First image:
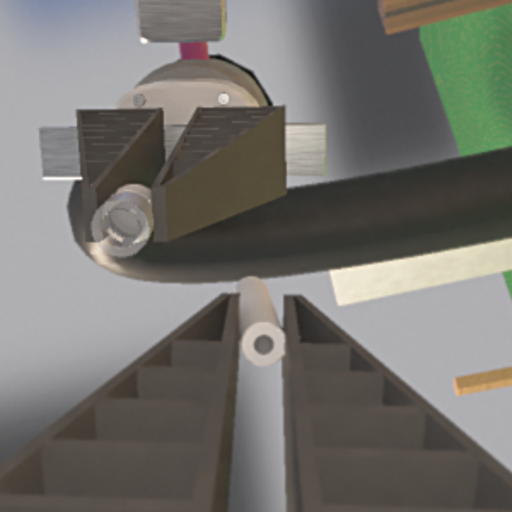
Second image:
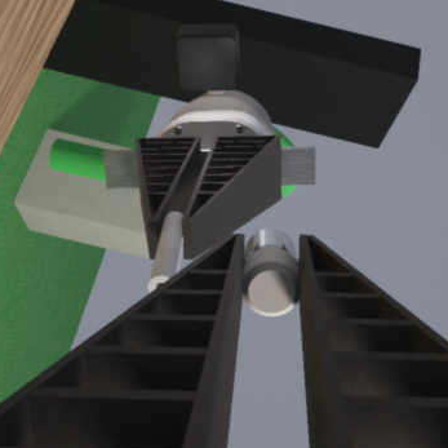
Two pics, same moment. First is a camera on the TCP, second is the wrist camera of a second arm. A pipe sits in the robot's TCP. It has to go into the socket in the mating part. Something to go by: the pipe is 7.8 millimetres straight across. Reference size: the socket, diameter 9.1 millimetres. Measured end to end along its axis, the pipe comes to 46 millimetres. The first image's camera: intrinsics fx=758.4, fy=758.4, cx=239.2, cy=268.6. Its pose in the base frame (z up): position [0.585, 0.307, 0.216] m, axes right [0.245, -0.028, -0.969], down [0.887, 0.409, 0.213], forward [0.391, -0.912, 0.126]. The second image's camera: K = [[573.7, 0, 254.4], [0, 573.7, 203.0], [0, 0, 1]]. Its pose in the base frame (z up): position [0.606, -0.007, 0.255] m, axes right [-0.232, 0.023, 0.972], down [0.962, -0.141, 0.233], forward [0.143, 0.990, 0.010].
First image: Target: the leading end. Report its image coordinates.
(251, 293)
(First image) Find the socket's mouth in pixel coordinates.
(120, 228)
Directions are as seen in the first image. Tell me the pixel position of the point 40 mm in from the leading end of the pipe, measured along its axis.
(261, 336)
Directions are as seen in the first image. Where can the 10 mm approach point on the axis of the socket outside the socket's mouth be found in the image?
(112, 238)
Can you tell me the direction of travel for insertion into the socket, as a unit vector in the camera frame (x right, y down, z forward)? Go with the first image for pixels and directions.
[0.02, -0.27, 0.96]
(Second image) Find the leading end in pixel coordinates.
(161, 287)
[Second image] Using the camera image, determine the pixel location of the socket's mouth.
(270, 253)
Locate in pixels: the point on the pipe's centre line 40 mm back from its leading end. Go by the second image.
(174, 227)
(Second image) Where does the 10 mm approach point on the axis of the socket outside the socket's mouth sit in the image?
(270, 240)
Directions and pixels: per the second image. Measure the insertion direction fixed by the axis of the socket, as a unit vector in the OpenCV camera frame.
[-0.01, 0.28, -0.96]
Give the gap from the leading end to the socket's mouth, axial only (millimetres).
7.5 mm
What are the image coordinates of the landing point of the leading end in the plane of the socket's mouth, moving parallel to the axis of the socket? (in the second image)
(157, 299)
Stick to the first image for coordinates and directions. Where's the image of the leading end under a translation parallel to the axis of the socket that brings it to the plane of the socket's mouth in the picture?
(251, 283)
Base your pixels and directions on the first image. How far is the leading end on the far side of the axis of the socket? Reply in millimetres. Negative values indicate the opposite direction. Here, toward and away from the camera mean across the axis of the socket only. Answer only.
2.2
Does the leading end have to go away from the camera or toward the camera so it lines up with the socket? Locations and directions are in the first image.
toward
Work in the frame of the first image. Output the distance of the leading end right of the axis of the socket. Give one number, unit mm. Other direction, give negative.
33.6
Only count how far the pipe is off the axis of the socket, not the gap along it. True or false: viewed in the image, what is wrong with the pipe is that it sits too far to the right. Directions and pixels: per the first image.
True
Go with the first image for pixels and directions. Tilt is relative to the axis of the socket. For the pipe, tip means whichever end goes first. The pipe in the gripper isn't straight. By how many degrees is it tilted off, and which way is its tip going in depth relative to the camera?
7°, tip away from the camera
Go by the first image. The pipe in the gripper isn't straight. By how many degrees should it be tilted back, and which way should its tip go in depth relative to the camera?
7°, tip toward the camera
